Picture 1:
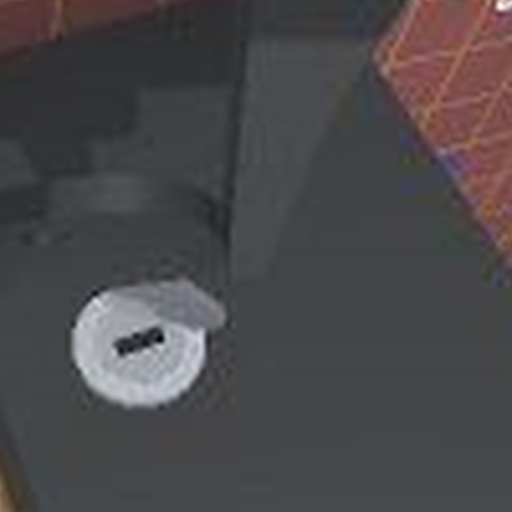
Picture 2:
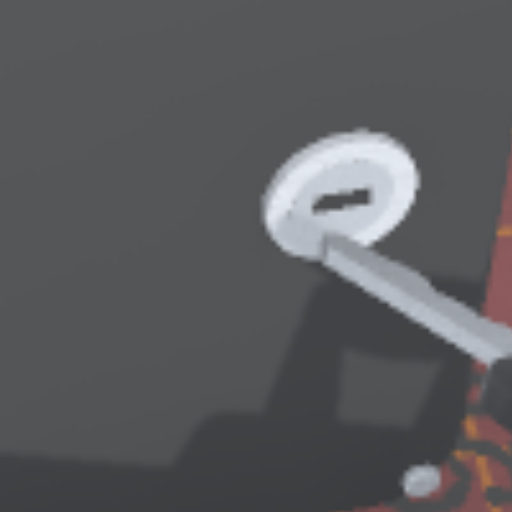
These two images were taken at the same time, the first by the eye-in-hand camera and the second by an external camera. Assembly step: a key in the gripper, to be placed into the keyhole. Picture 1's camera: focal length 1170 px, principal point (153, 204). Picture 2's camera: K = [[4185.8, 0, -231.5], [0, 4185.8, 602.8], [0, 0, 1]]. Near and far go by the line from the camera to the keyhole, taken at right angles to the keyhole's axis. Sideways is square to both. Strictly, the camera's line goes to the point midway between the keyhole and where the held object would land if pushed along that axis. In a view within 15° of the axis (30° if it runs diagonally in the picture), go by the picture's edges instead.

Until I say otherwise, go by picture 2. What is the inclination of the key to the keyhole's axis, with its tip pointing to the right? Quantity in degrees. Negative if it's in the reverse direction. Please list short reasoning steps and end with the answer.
Tip at (326, 241)
20 mm back along its center line: (457, 321)
If it were straight, that would be at (386, 366)
The difference has a component of 83.7 px to the right
At about 9.4 px/mm, that's 83.7 / 9.4 = 8.9 mm
Its back end leans asin(8.9 / 20) = 26° that way, so its tip points to the left
Answer: -26
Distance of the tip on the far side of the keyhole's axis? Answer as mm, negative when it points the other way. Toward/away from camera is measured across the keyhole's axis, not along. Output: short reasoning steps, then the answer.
Picture 2: tip at (326, 241), keyhole at (342, 200)
Picture 1: tip at (206, 321), keyhole at (139, 341)
Let g be the gap along the axis, d the offset away from picture 2's camera, and s the offset to the right in picture 2
s ≈ -3.5 mm
In picture 2 it looks 3.3 mm out along the axis: 0.75 g + 0.67 d = 3.3
In picture 1 it looks 8.2 mm across the axis (right is positive): -0.75 d - 0.66 s = 8.2
Solving: g = 11.4 mm, d = -7.9 mm
Answer: -7.9
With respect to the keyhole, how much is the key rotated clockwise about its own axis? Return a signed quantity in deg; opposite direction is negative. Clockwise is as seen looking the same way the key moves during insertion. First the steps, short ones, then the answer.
Across its tip, its midline runs from (324, 249) to (329, 232)
Matched to the keyhole, that would run from (326, 248) to (327, 233)
So it's rolled about 22° clockwise
Answer: 22
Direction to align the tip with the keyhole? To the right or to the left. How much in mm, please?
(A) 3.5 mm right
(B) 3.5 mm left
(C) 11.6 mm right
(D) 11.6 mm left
A
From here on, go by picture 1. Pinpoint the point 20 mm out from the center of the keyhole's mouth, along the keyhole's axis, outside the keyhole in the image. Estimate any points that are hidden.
(143, 265)
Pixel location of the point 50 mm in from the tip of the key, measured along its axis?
(53, 225)
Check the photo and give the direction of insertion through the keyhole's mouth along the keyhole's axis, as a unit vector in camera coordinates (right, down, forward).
[-0.04, 0.55, 0.83]
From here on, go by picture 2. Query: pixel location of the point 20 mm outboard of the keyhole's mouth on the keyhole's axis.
(401, 321)
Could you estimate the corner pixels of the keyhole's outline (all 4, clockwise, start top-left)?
(314, 197), (372, 186), (370, 203), (312, 213)
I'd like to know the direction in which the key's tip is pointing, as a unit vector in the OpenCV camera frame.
[-0.62, -0.49, 0.61]
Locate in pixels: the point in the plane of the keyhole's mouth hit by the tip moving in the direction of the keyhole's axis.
(293, 172)
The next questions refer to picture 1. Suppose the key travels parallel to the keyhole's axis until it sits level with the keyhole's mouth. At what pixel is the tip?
(200, 362)
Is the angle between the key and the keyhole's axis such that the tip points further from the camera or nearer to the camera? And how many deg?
Further, 20°
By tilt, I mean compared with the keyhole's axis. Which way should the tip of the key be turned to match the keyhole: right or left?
Left
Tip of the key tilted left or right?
Right
